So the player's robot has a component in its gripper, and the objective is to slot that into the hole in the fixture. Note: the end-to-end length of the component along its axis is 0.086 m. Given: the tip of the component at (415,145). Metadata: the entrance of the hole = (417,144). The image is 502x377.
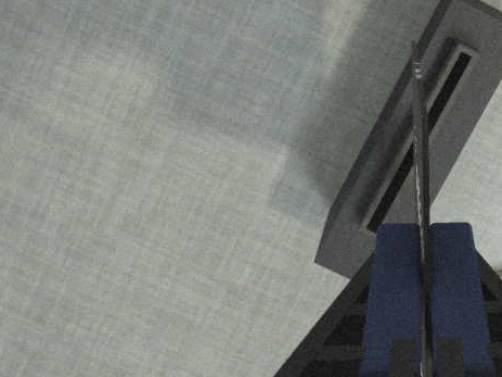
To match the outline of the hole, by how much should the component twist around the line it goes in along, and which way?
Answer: Clockwise, 28.4°.
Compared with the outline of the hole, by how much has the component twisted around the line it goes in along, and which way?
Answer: Anticlockwise, 28.4°.
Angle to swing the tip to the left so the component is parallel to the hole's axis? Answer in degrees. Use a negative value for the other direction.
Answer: -1.5
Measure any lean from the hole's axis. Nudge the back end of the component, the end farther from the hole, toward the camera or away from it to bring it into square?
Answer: Away from it
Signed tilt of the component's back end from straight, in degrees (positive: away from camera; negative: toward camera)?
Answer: -2.9°
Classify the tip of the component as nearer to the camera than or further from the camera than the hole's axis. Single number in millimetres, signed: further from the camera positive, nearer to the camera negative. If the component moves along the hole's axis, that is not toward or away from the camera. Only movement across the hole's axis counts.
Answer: -3.1
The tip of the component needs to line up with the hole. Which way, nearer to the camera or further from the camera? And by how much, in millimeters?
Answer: further, 3.1 mm
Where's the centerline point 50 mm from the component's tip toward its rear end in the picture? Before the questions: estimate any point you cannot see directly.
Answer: (420,215)
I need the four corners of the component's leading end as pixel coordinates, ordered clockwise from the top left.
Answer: (411,46), (415,46), (418,240), (415,240)
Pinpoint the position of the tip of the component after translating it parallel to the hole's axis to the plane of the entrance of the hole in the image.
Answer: (415,133)
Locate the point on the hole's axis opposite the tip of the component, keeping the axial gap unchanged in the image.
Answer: (417,157)
